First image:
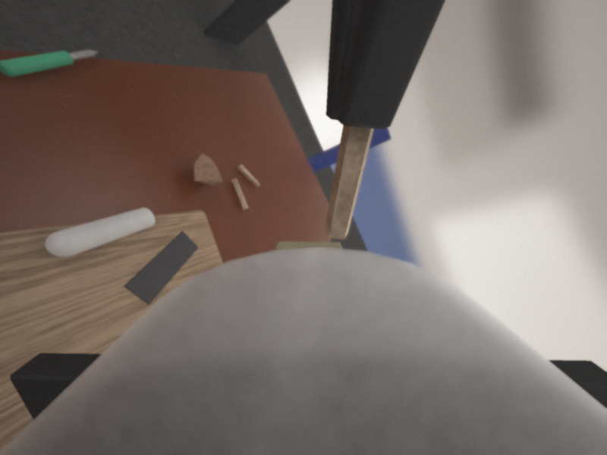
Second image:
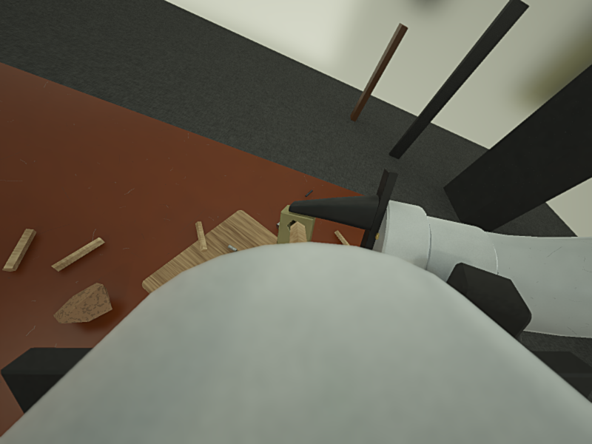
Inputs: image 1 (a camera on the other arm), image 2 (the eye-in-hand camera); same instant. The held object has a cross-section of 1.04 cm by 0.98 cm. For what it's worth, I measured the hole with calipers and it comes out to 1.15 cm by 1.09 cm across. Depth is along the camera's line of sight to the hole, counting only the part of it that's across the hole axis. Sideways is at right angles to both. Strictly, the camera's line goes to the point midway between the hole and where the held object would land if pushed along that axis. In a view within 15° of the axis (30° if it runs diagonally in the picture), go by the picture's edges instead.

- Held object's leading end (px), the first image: (336, 232)
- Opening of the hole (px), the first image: (322, 251)
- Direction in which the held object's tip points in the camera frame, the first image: [-0.09, 0.84, 0.53]
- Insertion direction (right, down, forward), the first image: [-0.01, 0.94, 0.33]
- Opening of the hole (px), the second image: (294, 227)
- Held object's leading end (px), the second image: (297, 228)
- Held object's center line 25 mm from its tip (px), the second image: (298, 242)
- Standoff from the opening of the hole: 12 mm
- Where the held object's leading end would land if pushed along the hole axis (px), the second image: (300, 222)
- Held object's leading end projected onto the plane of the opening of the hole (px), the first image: (334, 256)
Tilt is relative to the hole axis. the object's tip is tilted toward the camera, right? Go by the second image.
no
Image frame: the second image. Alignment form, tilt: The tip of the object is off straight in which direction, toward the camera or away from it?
The tip is off straight by 9° away from the camera.
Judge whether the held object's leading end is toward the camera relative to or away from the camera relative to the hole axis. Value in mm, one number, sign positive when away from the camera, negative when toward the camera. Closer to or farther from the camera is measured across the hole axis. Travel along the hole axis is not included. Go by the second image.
-6
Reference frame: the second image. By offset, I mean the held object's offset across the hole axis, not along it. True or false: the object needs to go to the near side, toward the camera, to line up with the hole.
False
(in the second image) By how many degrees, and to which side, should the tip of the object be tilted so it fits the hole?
10° to the right
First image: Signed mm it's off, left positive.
-6 mm
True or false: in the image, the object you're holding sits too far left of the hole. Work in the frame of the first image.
False
